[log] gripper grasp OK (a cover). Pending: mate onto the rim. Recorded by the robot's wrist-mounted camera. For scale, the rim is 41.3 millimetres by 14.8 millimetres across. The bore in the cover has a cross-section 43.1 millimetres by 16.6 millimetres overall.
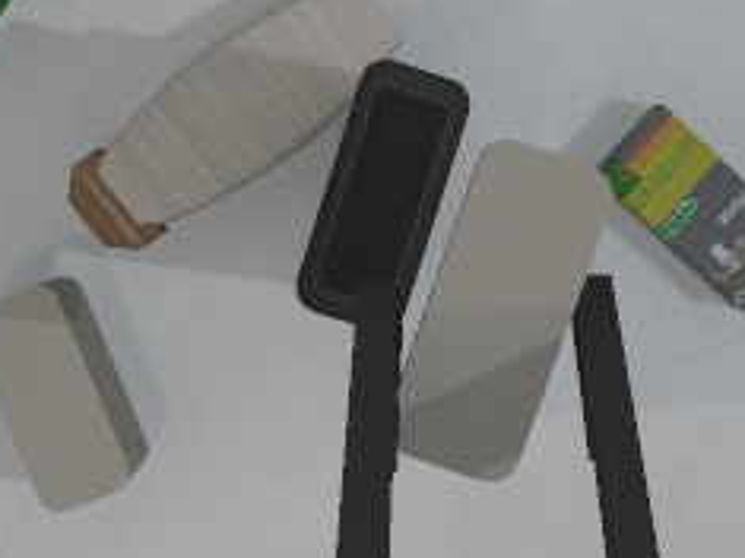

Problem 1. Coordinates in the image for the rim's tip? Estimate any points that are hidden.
(384, 197)
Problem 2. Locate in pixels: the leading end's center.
(495, 293)
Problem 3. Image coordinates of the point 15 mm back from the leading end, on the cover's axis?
(498, 304)
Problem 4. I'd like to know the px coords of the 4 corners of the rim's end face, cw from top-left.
(378, 60), (466, 90), (389, 333), (301, 306)
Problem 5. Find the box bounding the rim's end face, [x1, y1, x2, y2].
[301, 60, 466, 333]
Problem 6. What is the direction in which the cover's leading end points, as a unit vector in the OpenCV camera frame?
[-0.08, -0.09, 0.99]
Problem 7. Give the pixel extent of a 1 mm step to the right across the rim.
6.3
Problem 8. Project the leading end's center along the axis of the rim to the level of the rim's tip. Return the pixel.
(487, 285)
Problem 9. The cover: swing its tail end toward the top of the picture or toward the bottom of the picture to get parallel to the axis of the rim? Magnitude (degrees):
1.0 degrees up
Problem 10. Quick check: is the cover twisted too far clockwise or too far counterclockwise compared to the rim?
clockwise
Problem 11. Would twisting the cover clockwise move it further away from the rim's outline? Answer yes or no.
Yes
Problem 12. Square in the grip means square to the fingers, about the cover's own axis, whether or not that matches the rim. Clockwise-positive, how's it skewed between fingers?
+22.1°
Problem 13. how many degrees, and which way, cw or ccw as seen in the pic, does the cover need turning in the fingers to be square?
22.1° ccw
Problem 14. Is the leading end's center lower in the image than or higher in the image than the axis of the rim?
lower
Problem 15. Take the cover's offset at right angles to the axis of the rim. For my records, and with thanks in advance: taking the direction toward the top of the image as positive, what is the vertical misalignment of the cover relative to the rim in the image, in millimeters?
-14.4 mm
